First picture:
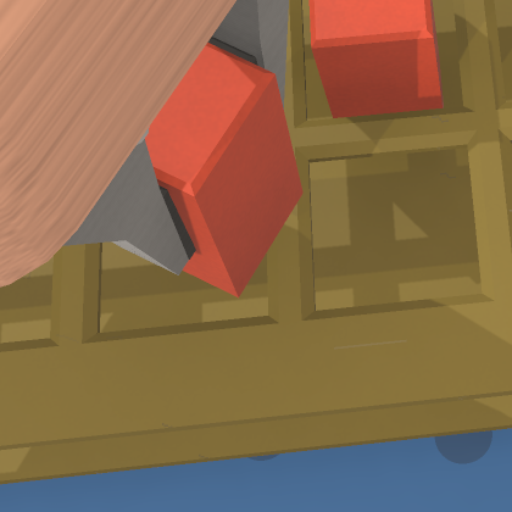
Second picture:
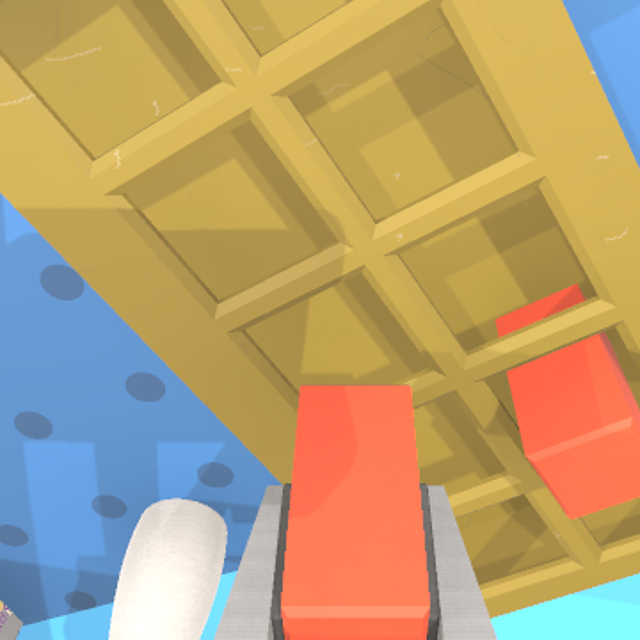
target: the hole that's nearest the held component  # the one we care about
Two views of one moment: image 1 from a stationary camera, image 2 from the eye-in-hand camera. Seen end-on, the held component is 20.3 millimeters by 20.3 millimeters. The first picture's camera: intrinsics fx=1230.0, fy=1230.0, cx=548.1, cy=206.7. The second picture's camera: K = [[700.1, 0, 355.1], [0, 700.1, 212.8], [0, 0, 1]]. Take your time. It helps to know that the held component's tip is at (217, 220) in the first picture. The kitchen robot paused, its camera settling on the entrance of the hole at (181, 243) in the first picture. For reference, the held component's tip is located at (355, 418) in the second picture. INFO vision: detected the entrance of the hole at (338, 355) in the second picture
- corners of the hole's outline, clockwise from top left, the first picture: (99, 176), (262, 160), (266, 313), (94, 330)
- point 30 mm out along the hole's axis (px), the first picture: (128, 168)
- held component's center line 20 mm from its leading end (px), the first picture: (195, 168)
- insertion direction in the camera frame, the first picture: [-0.02, 0.39, 0.92]
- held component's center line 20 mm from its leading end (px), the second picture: (355, 512)
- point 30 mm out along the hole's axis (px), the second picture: (328, 480)
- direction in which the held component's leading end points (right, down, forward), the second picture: [0.00, -0.55, 0.83]
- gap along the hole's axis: 9.5 mm
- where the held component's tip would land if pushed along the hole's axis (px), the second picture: (357, 383)
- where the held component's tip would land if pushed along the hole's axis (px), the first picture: (230, 241)

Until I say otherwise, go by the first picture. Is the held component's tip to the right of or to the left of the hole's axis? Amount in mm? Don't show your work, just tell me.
right, 8.2 mm

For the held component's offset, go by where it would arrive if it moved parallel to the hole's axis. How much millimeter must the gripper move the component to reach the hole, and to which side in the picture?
8.2 mm to the left

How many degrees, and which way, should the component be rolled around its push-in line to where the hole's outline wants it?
32° counterclockwise.

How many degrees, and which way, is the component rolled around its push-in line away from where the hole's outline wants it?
32° clockwise.

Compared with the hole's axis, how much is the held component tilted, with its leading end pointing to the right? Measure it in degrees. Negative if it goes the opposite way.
-4
